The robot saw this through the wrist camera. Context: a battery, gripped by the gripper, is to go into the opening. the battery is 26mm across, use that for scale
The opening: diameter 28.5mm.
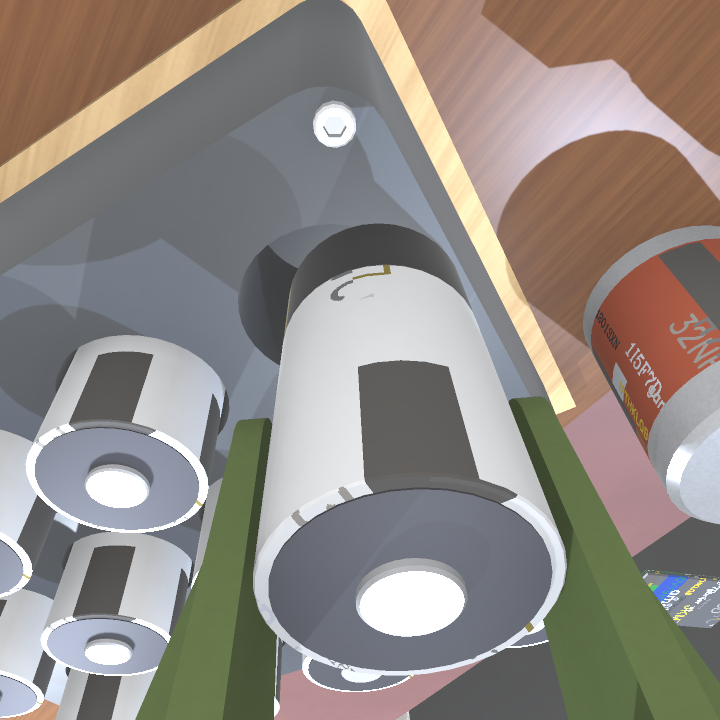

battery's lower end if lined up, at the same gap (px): (332, 314)
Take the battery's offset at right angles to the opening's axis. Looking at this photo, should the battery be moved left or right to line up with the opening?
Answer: It should be moved left.
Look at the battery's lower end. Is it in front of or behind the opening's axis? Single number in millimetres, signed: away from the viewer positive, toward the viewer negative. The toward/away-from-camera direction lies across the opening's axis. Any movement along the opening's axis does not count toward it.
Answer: -1.2
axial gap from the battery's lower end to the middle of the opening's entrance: 1.7 mm
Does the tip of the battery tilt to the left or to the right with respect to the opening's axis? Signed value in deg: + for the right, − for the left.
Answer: 0
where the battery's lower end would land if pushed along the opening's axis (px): (375, 298)
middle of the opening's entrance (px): (332, 308)
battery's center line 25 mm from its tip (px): (388, 406)
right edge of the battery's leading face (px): (462, 299)
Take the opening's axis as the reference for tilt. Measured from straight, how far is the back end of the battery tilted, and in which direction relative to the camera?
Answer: 7°, toward the camera
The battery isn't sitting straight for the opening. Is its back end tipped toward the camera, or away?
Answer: Toward
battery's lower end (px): (375, 305)
